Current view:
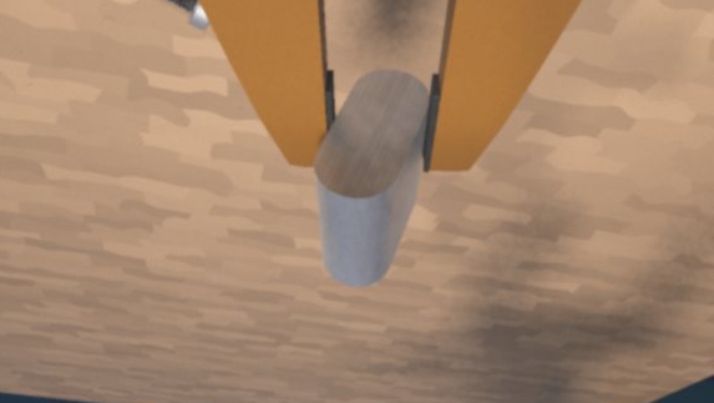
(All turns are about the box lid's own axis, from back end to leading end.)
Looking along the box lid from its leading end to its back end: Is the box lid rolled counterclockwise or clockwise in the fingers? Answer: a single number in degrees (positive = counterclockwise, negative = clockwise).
19
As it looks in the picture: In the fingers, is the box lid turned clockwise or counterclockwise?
Clockwise
